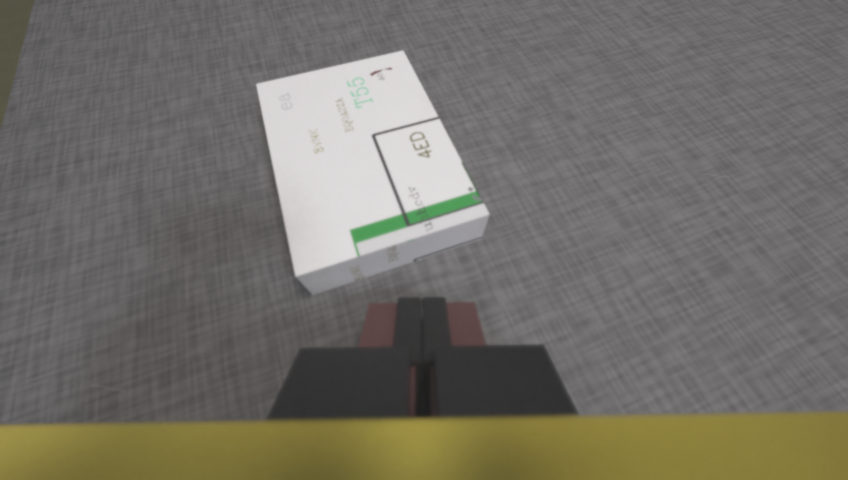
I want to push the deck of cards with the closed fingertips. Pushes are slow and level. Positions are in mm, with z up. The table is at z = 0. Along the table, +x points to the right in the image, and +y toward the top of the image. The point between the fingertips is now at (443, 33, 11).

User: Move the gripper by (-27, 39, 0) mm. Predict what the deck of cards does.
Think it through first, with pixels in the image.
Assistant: The push goes from (422, 323) to (347, 215).
In the image, it goes mostly up.
The center of mass is at (363, 158). Projected to the push's height, it's at (362, 154).
The push's line passes left of the center of mass.
Pushing up, left of the center of mass, turns it clockwise.
Answer: It slides, and turns clockwise by about 20° (seen from above).

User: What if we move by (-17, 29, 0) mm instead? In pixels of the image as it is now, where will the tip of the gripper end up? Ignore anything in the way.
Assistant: (374, 240)

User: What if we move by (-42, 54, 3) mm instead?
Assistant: (310, 177)

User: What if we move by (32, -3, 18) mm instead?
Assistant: (546, 319)
